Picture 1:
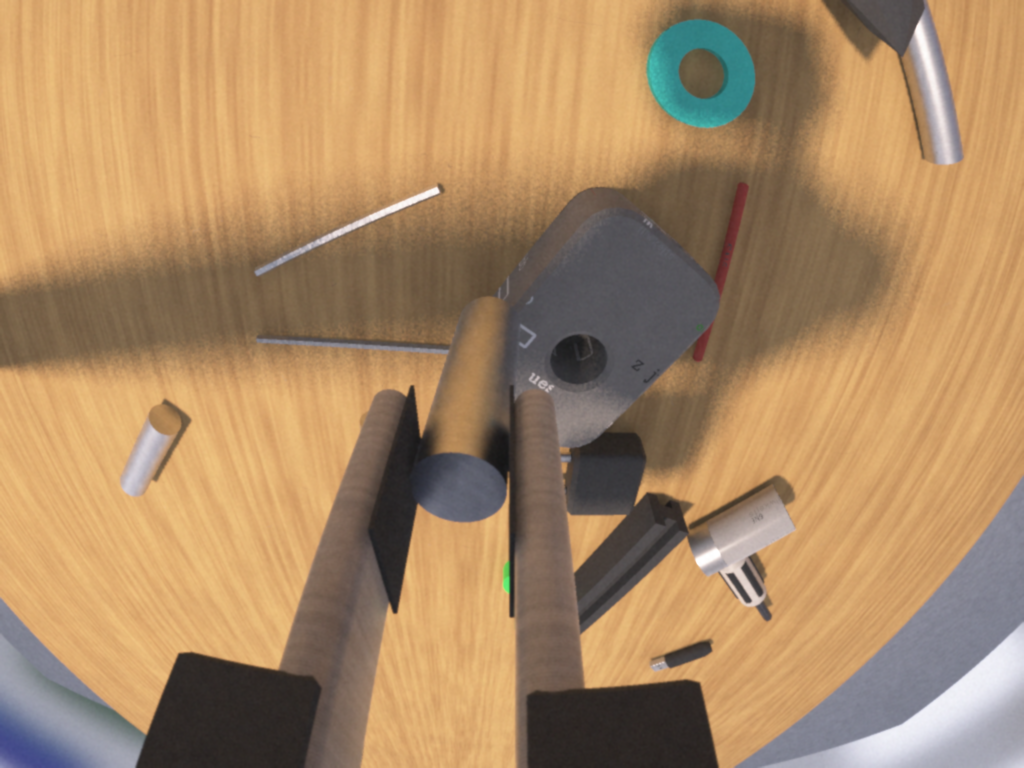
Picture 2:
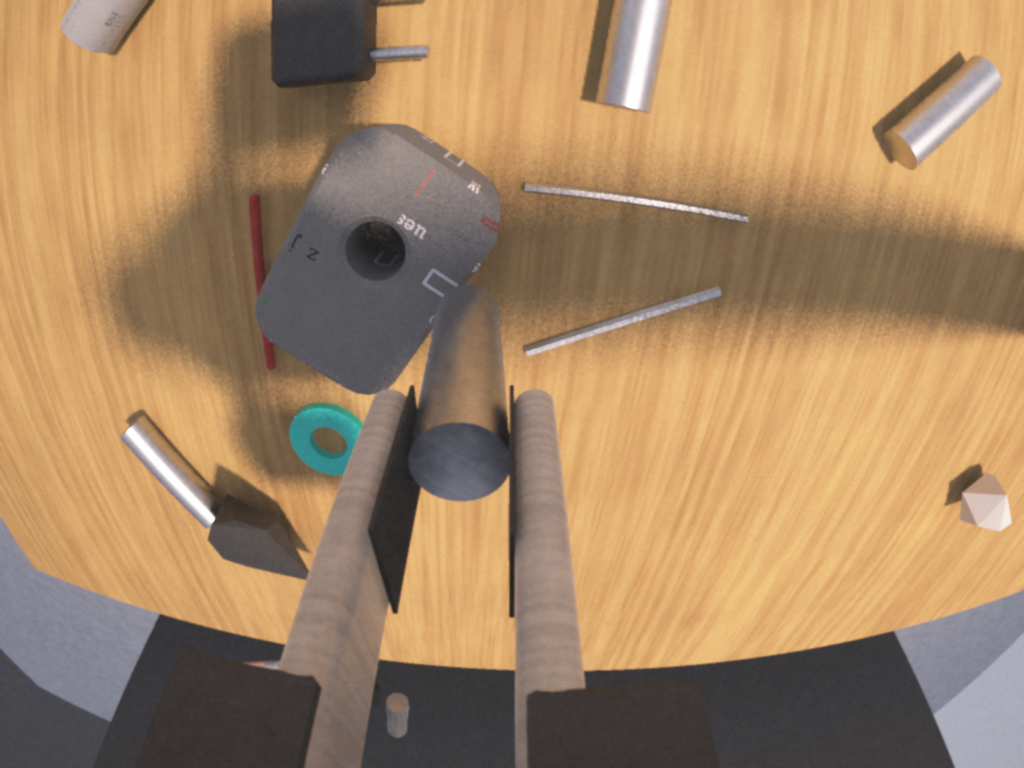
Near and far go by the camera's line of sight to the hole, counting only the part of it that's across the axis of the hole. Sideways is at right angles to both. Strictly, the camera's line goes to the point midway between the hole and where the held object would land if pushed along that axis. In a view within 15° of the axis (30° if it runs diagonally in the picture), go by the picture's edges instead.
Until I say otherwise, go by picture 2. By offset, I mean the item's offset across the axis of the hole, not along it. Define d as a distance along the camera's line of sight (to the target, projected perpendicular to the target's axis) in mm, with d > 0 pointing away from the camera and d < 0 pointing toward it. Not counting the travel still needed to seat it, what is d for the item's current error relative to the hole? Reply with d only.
1.3
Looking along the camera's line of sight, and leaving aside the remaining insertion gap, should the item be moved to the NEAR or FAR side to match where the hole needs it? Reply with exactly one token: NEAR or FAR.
NEAR
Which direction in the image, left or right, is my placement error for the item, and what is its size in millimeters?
Right, 31.1 mm
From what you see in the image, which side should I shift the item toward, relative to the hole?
The left
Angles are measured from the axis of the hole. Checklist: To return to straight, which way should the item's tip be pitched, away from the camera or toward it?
The tip should be pitched 2° toward the camera.
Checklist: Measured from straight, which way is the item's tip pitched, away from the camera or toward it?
The tip is pitched 2° away from the camera.
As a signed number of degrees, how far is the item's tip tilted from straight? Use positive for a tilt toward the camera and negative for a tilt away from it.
-2°
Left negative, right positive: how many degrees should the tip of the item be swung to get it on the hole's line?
3°
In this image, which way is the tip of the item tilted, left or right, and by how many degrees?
Left, 3 degrees
